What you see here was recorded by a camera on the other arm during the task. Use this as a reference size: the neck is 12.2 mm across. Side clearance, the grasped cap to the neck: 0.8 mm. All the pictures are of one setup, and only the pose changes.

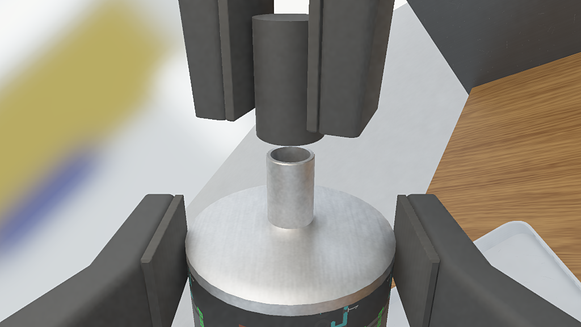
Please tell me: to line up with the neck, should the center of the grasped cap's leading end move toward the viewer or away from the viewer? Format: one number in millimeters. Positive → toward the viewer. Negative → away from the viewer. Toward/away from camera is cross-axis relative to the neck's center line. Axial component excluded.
0.0

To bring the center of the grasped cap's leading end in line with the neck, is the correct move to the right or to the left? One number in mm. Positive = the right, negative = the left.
0.0

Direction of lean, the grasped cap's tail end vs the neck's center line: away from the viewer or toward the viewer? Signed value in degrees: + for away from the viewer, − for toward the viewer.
0.0

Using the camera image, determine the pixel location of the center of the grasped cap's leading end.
(290, 133)

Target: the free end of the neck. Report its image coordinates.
(290, 154)

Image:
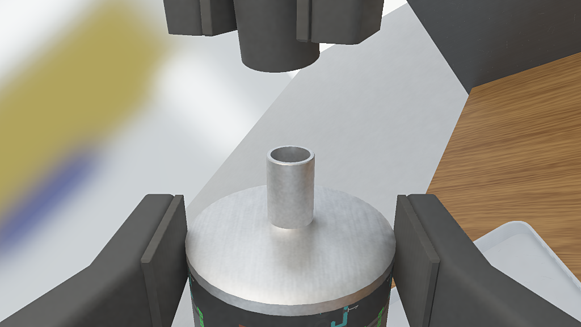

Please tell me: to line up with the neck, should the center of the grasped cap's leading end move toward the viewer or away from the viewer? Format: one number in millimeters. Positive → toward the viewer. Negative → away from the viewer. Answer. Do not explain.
-4.9

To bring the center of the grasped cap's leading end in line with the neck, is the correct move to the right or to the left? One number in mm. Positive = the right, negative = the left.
2.1

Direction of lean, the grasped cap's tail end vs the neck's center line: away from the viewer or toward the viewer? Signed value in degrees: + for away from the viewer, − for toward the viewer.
-11.2

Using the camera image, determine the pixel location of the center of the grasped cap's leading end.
(280, 57)

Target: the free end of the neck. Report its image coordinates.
(290, 154)

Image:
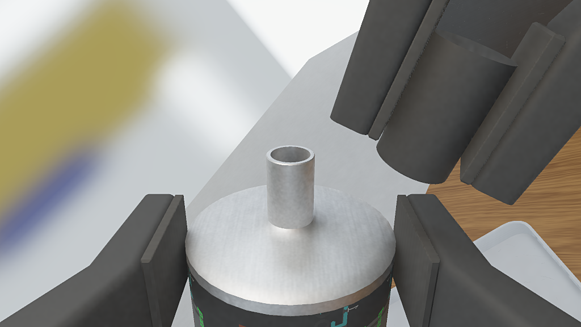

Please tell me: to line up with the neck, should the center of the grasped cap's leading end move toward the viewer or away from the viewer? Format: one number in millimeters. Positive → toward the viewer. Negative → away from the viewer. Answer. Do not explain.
-7.0

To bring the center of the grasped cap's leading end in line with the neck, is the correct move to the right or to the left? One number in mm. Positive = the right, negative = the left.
-27.9

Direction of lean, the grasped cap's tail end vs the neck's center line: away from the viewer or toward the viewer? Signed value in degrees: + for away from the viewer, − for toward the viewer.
-3.5

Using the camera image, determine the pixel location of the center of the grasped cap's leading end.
(410, 162)

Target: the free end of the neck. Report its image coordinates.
(290, 154)
